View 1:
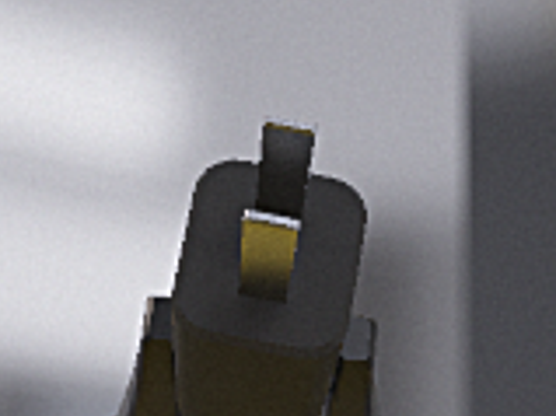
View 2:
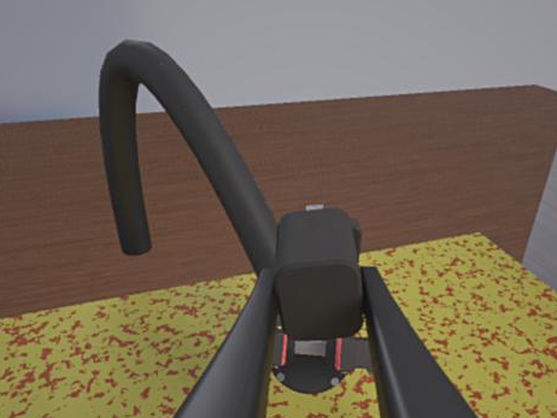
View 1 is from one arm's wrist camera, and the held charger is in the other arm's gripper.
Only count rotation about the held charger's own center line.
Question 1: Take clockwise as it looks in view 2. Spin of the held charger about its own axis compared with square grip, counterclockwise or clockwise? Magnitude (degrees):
counterclockwise, 5 degrees
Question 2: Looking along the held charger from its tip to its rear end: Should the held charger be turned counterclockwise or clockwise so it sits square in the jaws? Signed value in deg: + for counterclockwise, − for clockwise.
5
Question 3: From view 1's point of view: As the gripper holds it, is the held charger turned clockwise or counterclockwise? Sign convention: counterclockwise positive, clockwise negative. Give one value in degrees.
-5
